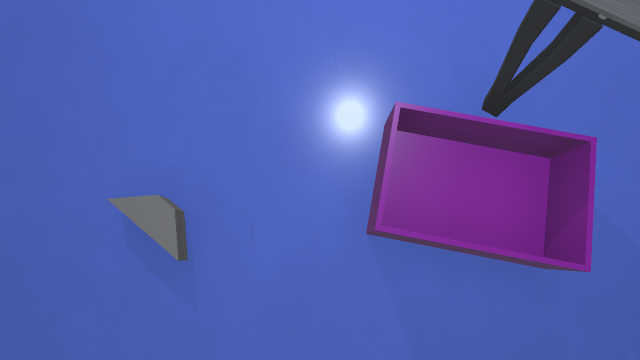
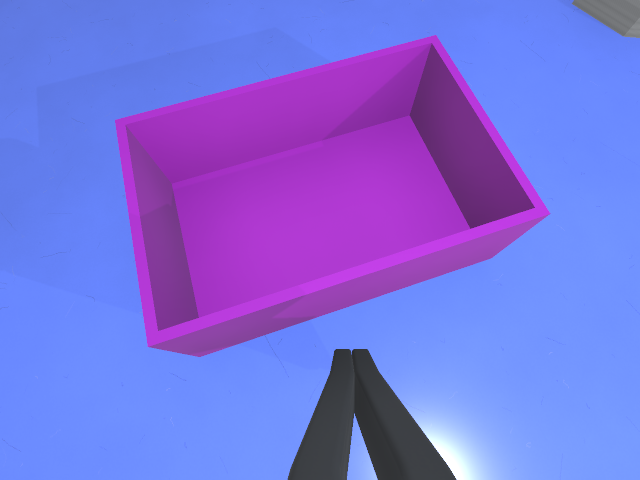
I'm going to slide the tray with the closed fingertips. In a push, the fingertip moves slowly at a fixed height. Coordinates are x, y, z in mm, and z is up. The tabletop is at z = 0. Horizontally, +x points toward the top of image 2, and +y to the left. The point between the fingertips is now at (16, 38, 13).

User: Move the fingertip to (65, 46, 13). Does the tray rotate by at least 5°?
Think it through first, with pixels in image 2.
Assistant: The push goes from (351, 370) to (330, 259).
In image 2, it goes mostly up.
The center of mass is at (319, 201). Projected to the push's height, it's at (319, 207).
The push's line passes through the center of mass.
Pushing up, through the center of mass, slides it with almost no turn.
Answer: No

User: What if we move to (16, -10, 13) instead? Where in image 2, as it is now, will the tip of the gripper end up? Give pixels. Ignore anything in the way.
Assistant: (468, 370)
